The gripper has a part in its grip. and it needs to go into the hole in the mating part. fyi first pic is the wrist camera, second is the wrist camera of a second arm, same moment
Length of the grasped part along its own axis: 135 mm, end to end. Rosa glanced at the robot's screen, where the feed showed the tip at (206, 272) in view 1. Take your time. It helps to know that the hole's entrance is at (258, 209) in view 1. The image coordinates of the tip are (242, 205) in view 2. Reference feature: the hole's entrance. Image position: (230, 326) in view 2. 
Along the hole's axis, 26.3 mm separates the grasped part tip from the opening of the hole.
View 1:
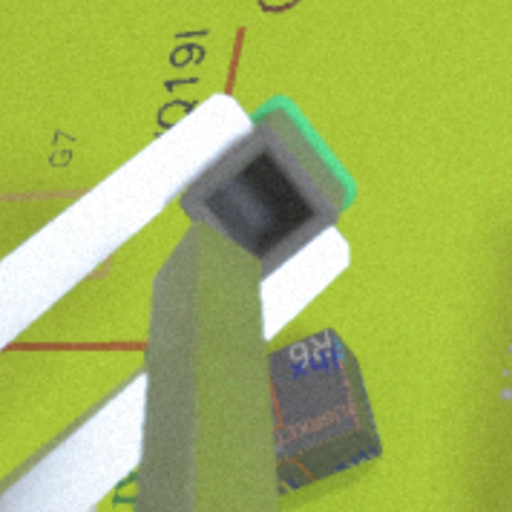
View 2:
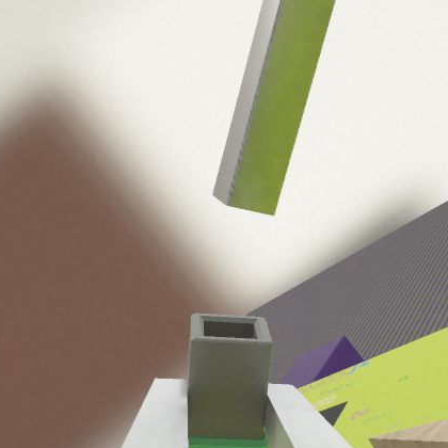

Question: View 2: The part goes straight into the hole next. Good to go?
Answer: Not yet. Swing the part's tail end 10° to the left, pivoting on its tip. Turn it 15° clockwise, as seen from its tail end. Move the part 5.1 mm away from the viewer. Then guide it straight in.
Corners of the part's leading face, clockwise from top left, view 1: (196, 216), (263, 262), (216, 326), (150, 282)
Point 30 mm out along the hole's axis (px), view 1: (235, 251)
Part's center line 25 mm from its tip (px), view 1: (206, 348)
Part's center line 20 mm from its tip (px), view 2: (271, 100)
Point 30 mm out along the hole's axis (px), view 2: (242, 182)
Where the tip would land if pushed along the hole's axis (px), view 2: (231, 335)
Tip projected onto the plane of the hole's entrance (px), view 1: (229, 233)
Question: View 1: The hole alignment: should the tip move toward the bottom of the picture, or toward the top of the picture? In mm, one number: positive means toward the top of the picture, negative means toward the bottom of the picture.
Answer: 3.3
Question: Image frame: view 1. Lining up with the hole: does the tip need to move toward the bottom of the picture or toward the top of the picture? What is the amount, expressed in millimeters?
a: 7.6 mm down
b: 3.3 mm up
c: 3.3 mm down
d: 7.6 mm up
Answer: b
